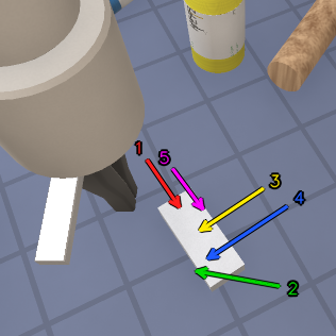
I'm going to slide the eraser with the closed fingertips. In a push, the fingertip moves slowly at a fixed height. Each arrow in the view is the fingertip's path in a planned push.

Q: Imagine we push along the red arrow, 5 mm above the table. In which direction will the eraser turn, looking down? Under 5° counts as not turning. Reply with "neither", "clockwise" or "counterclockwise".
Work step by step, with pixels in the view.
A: The push goes from (147, 160) to (178, 206).
In the view, it goes mostly down.
The center of mass is at (201, 238).
The push's line passes through the center of mass.
Pushing down, through the center of mass, slides it with almost no turn.
Answer: neither
